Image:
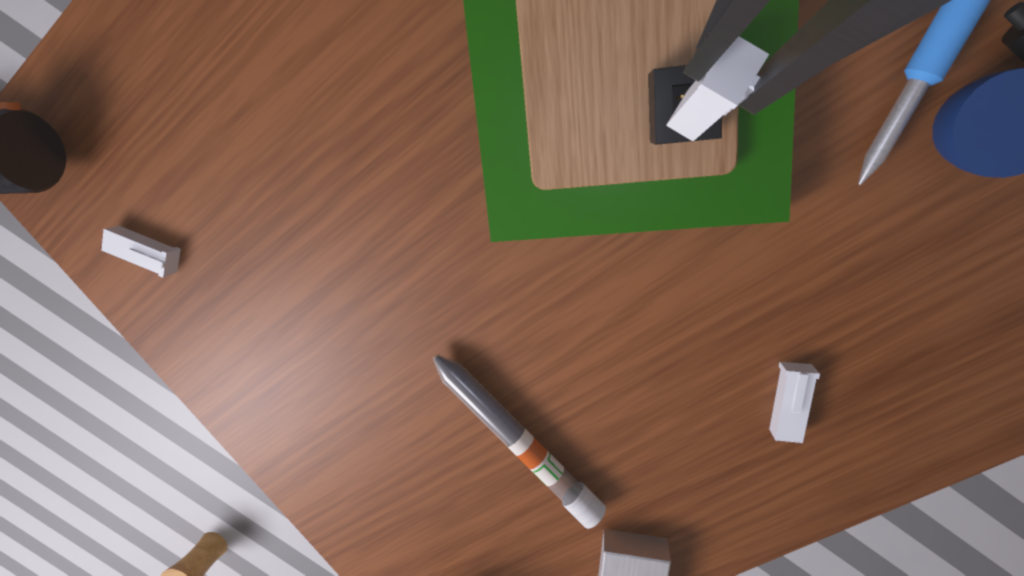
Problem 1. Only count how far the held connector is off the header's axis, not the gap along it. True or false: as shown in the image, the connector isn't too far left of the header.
False

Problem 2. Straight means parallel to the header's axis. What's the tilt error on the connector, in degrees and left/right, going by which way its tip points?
7° left

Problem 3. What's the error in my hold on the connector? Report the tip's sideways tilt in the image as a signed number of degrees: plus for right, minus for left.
-7°

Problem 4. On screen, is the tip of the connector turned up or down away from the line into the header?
down

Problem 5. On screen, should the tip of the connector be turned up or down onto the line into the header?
up

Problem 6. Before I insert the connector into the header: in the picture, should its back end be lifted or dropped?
Dropped

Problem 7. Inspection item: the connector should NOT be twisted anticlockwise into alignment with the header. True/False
False

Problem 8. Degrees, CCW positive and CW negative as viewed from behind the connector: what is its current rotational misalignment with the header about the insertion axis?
-36°

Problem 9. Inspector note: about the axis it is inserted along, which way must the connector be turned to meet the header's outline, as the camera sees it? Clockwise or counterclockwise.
counterclockwise

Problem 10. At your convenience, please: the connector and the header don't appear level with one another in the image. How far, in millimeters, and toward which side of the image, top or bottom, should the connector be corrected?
Toward the top, 3.3 mm

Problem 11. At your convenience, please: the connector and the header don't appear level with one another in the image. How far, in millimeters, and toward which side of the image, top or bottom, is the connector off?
Toward the bottom, 3.3 mm
